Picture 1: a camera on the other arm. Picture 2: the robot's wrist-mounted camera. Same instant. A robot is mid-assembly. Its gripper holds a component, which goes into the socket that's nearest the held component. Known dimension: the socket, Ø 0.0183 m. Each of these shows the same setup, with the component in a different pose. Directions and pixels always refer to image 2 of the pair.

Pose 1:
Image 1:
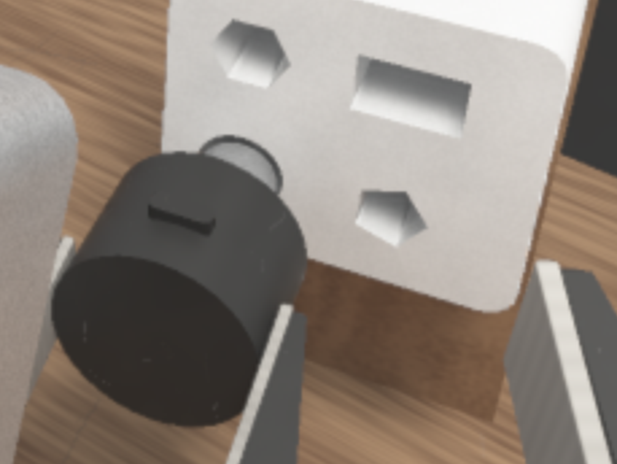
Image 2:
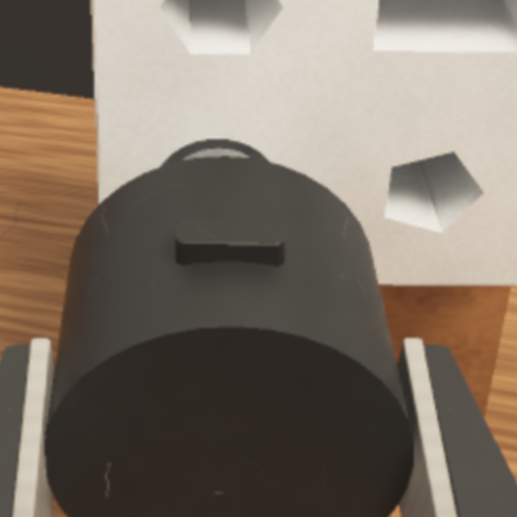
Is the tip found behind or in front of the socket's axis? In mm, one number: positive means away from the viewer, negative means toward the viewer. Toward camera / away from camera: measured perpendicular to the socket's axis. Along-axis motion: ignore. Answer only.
-0.1

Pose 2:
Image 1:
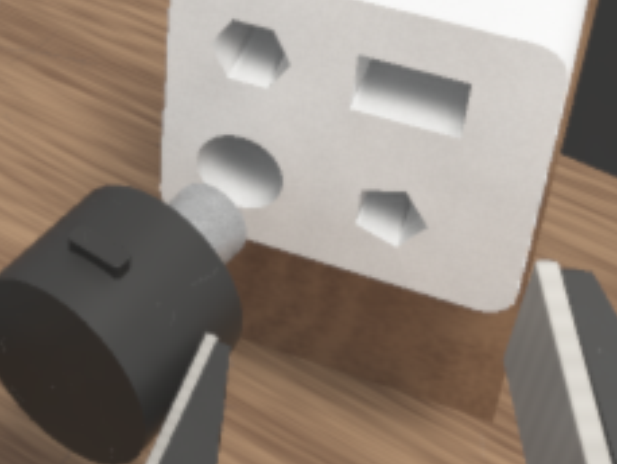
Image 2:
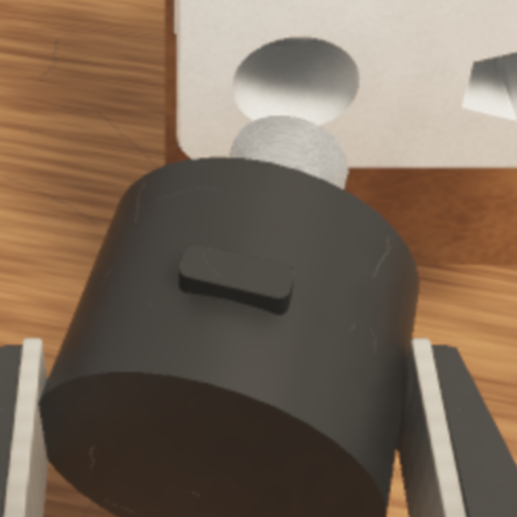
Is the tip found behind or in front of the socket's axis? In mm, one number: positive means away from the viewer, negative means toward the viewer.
2.7
